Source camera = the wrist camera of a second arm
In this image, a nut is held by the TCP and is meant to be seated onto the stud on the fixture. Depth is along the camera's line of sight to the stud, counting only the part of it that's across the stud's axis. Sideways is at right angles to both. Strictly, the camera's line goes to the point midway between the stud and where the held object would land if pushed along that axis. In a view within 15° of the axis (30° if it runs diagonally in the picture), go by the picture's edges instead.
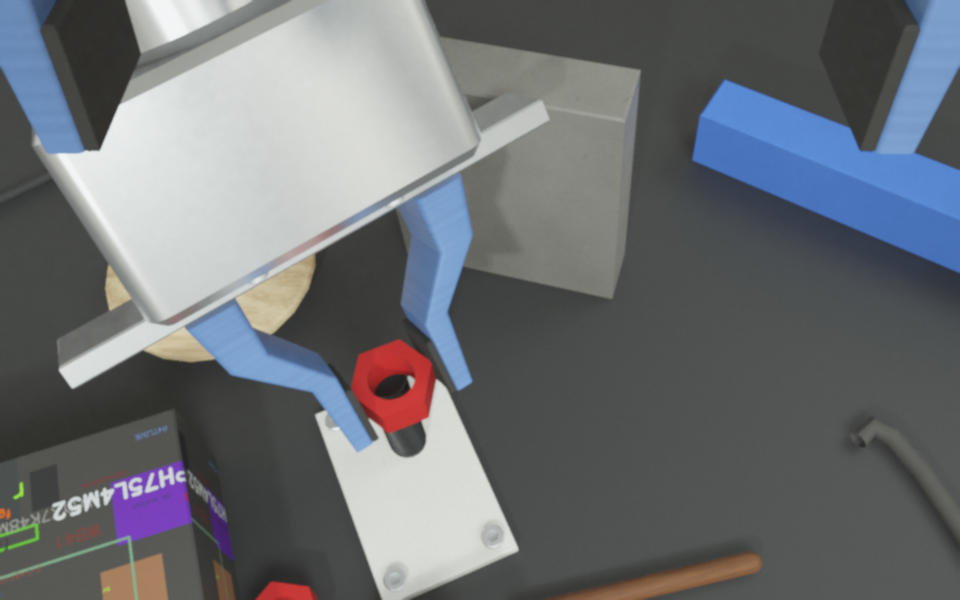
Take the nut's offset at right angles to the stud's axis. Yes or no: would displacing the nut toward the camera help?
No
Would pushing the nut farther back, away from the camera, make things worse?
No
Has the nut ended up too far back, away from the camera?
No
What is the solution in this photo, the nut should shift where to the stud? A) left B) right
A
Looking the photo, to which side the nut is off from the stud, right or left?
Right
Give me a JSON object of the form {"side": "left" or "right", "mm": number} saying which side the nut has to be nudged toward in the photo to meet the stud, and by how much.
{"side": "left", "mm": 1.6}
